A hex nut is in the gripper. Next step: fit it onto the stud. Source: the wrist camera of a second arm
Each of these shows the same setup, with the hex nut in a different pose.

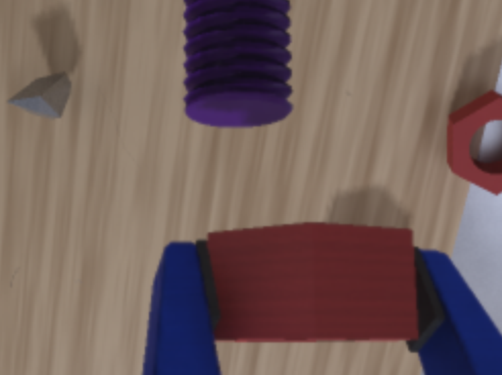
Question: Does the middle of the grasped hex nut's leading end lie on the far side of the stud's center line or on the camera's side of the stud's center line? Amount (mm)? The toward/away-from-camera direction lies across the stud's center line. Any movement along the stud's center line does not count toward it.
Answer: camera's side, 4.7 mm

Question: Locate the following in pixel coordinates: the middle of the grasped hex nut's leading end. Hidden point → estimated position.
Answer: (306, 238)

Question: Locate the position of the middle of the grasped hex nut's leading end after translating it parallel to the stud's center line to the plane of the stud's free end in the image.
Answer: (302, 104)

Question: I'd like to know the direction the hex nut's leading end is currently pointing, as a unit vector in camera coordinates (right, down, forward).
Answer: [0.00, -0.99, 0.17]

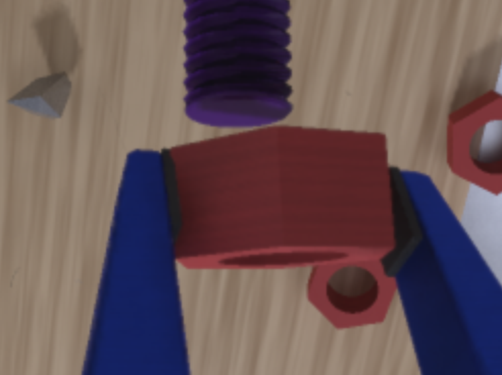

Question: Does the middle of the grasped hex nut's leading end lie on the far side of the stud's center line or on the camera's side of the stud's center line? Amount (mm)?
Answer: camera's side, 14.3 mm

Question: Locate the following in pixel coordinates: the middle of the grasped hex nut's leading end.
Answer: (276, 153)

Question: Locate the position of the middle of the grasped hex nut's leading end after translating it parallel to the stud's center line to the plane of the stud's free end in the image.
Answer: (275, 88)

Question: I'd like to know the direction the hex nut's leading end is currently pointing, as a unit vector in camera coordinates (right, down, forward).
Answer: [-0.04, -0.99, 0.15]

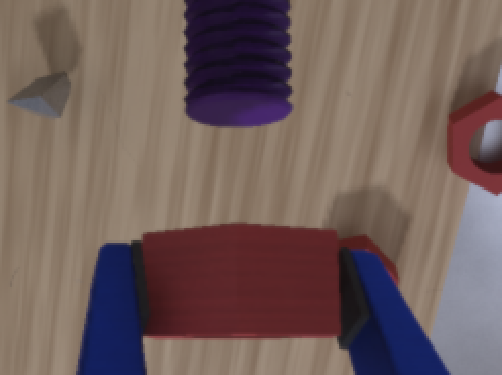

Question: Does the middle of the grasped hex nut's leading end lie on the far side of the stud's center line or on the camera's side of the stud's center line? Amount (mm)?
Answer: 0.0 mm

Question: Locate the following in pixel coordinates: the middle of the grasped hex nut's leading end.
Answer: (240, 239)

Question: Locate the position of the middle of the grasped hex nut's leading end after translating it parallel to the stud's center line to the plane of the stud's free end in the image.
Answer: (238, 114)

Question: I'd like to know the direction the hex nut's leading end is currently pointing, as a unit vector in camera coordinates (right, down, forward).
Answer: [0.00, -0.99, 0.17]
